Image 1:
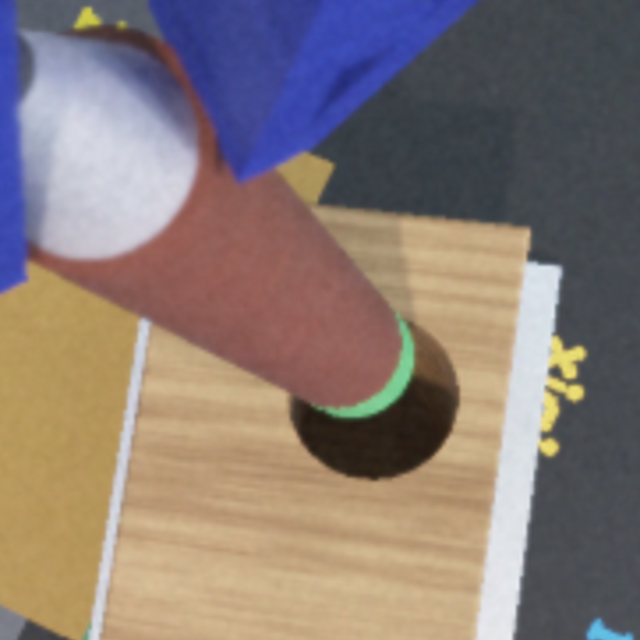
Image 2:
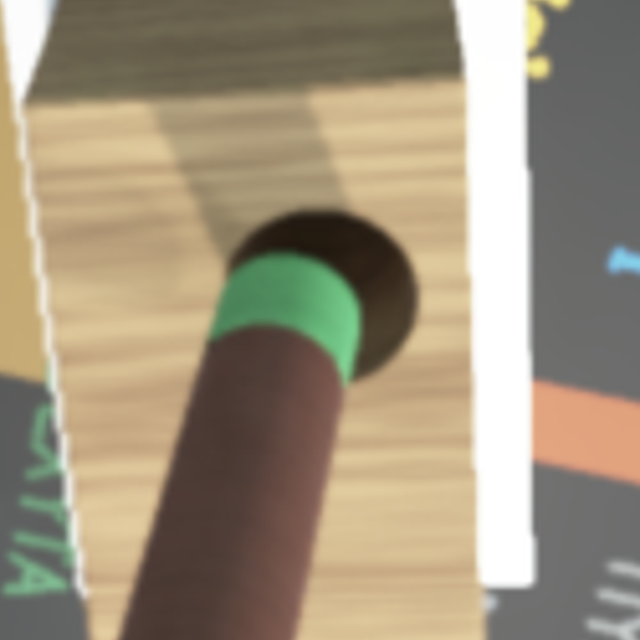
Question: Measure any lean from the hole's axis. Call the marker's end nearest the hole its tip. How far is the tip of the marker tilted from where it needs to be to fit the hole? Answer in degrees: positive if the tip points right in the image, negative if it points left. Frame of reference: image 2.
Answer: +7°
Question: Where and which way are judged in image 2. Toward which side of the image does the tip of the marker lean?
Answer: Right
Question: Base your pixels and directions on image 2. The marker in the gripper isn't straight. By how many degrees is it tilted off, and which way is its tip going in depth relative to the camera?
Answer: 8°, tip toward the camera
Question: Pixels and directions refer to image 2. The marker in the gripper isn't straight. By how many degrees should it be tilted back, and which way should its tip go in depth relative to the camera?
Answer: 8°, tip away from the camera
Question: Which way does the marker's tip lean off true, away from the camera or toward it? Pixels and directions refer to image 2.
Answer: Toward
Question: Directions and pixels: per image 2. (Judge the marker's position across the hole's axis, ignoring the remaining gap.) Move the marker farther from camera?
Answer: Yes
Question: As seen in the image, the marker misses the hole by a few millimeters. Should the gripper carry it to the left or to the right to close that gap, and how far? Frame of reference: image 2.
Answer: To the right, 3.2 mm
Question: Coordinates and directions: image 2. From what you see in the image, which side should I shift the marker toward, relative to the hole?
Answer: The right
